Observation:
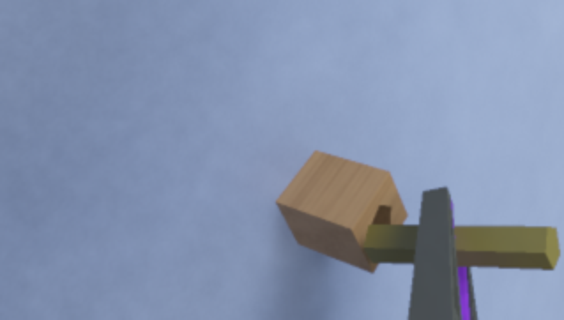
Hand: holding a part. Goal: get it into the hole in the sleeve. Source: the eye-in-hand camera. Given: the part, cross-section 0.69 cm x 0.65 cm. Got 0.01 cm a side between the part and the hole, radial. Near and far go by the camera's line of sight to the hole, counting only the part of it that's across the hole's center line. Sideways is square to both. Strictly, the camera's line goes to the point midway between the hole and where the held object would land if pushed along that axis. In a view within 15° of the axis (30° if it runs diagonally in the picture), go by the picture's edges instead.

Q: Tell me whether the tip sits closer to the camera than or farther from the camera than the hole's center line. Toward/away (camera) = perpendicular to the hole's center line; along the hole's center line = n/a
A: Closer
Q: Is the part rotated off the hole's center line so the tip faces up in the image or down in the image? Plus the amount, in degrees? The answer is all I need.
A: 14 degrees down
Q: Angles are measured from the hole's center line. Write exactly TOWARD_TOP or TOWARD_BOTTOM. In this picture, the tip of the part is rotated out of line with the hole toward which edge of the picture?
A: TOWARD_BOTTOM
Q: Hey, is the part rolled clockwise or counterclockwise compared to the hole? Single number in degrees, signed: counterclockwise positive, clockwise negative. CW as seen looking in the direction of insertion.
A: -1
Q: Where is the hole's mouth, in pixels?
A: [381, 221]
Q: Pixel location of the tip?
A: [373, 241]
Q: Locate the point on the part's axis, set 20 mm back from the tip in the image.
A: [466, 244]
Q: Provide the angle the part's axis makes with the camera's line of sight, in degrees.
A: 56
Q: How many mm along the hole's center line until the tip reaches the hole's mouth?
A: 0.9 mm
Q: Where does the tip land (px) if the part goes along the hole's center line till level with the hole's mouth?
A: [370, 240]
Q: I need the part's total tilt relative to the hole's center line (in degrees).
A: 14
